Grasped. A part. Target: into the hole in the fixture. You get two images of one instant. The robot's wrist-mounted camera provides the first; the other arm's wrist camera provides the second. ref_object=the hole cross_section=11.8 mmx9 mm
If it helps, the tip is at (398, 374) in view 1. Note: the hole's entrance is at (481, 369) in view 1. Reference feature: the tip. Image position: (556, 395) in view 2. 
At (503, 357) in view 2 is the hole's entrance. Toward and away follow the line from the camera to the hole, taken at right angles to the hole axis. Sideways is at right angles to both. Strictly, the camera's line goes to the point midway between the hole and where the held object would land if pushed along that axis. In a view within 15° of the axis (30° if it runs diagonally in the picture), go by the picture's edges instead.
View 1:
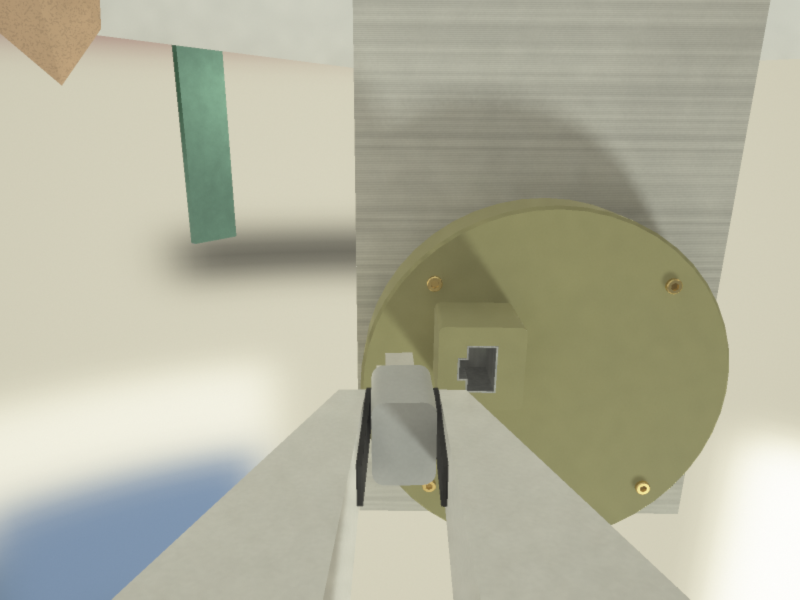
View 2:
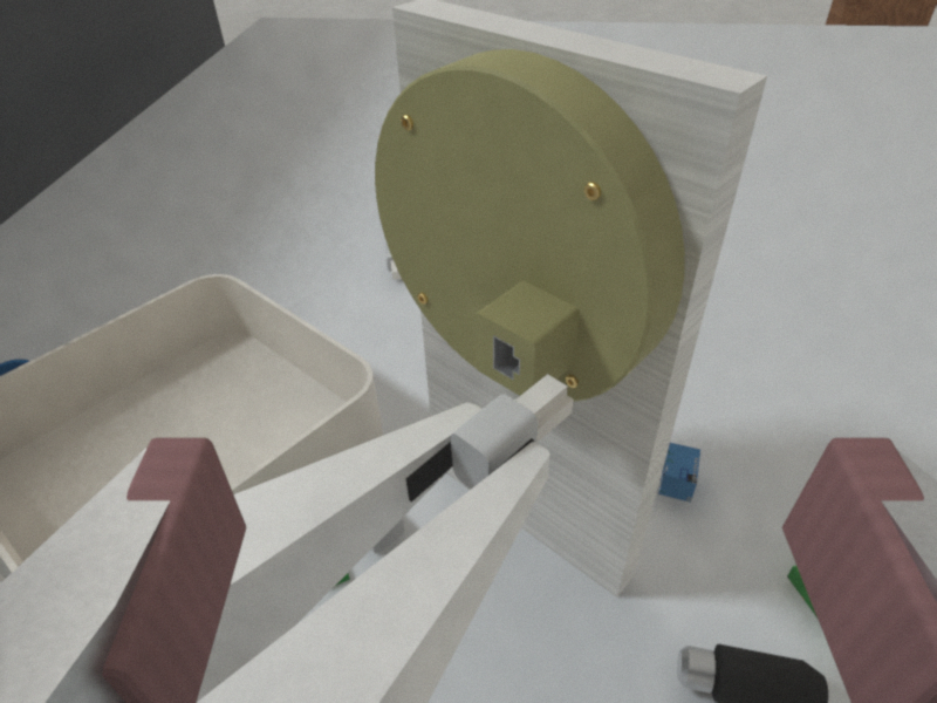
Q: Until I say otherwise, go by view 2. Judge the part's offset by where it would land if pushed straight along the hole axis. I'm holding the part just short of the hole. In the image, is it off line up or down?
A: down
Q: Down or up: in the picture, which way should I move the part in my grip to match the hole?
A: up
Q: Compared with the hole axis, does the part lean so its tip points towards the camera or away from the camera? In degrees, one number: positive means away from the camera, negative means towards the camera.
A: -2
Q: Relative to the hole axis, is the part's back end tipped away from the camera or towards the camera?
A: Away
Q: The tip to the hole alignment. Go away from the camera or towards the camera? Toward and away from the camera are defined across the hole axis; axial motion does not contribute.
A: Away
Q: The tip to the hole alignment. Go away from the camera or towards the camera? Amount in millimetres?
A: Away, 11.4 mm
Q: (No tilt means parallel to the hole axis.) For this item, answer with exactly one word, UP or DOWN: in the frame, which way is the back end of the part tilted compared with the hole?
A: UP
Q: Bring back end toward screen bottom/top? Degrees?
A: Toward screen bottom, 2°
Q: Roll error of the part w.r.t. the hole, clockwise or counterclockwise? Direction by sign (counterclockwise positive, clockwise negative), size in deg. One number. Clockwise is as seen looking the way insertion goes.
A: 0
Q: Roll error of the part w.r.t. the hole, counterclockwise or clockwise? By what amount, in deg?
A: 0 degrees
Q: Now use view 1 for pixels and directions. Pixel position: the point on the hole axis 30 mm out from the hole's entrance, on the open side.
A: (501, 431)
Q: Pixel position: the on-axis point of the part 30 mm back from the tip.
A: (403, 437)
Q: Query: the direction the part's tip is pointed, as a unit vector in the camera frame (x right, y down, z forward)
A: [-0.03, -0.28, 0.96]
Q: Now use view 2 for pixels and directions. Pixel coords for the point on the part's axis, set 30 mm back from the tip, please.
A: (478, 460)
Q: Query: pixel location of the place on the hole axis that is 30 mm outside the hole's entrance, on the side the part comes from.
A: (429, 416)
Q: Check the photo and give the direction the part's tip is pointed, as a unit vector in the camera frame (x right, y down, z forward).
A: [0.70, -0.50, 0.51]
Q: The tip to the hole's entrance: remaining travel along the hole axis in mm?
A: 2.5 mm
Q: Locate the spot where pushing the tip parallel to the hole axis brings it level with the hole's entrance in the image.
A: (562, 390)
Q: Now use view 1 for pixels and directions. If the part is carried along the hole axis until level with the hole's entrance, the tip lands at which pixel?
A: (398, 370)
